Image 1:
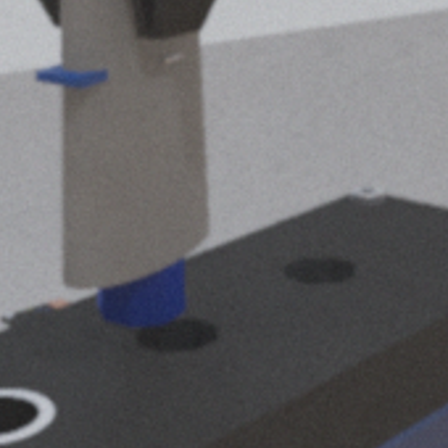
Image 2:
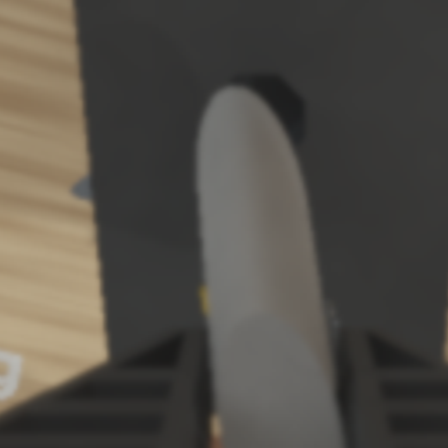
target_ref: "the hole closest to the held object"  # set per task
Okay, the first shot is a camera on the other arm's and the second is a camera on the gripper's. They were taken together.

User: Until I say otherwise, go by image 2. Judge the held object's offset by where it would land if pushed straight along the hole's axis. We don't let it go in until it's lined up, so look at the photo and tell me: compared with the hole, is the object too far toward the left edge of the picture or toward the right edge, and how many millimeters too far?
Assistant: Toward the left edge, 0.9 mm
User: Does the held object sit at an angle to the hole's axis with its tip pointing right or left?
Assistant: Left
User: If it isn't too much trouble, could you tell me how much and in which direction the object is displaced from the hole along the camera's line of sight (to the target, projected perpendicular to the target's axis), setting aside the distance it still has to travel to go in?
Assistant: 6.2 mm away from the camera
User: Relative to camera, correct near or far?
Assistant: Near
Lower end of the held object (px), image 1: [141, 310]
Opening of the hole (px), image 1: [176, 334]
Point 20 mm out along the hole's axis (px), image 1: [170, 208]
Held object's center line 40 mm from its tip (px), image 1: [133, 39]
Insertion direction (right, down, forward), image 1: [0.02, 0.94, 0.35]
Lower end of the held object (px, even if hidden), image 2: [251, 182]
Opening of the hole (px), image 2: [257, 120]
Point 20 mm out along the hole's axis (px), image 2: [258, 180]
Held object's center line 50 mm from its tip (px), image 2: [276, 394]
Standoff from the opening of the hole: 5.8 mm
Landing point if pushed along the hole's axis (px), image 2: [251, 165]
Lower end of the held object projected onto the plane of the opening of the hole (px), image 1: [143, 346]
